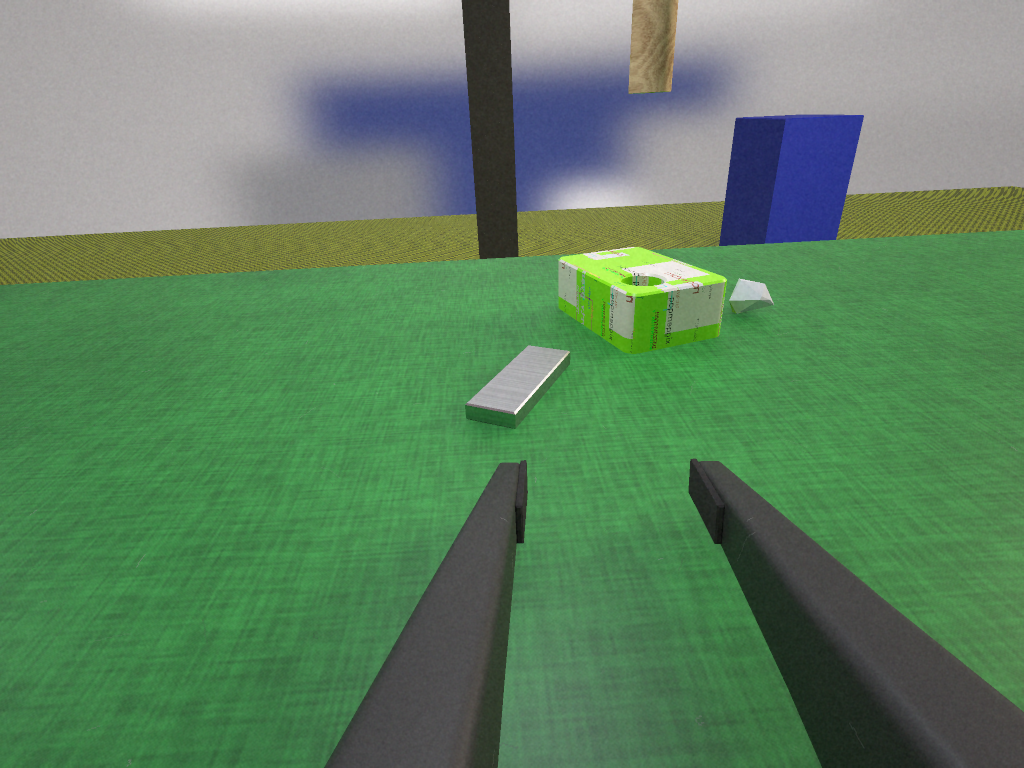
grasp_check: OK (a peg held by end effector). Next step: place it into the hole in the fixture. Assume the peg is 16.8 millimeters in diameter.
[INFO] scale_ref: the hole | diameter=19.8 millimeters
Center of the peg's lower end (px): [649, 92]
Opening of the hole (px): [642, 279]
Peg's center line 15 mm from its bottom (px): [652, 49]
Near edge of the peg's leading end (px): [649, 92]
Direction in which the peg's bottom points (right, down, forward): [0.04, 0.89, 0.45]
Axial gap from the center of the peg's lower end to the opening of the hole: 77.2 mm
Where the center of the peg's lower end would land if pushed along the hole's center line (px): [637, 280]
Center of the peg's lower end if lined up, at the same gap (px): [655, 92]

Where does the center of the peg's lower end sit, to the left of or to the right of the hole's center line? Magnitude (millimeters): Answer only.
2.4 mm left

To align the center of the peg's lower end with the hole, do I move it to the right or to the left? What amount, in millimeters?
2.4 mm right

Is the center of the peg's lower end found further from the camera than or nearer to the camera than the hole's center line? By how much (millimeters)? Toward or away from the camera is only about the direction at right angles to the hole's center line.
1.4 mm nearer

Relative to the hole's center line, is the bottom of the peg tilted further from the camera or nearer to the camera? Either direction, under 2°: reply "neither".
neither
